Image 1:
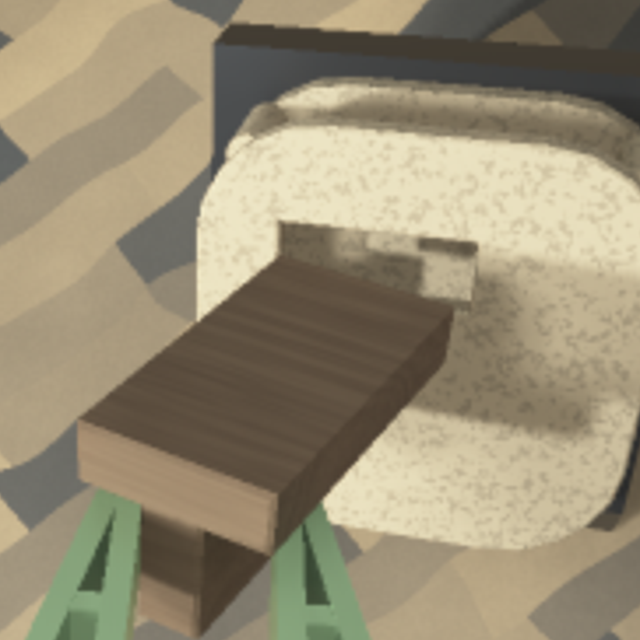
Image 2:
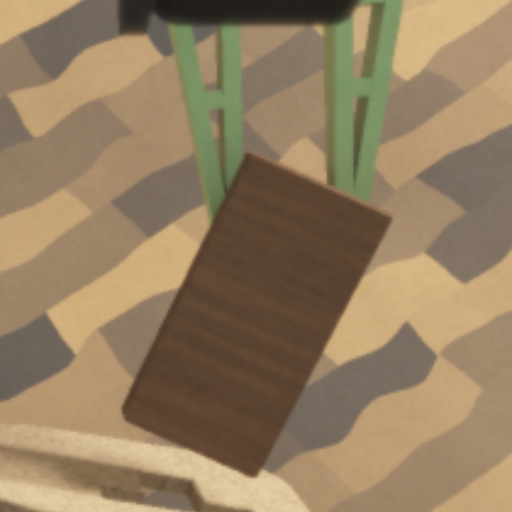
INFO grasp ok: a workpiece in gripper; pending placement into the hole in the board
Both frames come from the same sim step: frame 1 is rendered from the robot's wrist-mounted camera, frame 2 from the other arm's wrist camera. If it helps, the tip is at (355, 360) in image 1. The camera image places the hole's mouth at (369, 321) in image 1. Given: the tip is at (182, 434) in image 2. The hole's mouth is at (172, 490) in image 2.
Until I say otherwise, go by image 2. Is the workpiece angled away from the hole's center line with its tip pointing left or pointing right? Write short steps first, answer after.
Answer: Tip at (182, 434)
30 mm back along its center line: (275, 251)
If it were straight, that would be at (224, 236)
The difference has a component of 52.9 px right
At about 6.98 px/mm, that's 52.9 / 6.98 = 7.6 mm
Its tail end leans asin(7.6 / 30) = 15° that way, so its tip points left
Answer: left
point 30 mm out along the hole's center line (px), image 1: (316, 457)
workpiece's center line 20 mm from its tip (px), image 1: (274, 442)
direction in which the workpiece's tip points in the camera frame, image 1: [0.54, -0.53, 0.66]
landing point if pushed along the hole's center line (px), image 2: (171, 489)
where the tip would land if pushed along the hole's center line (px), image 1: (369, 324)
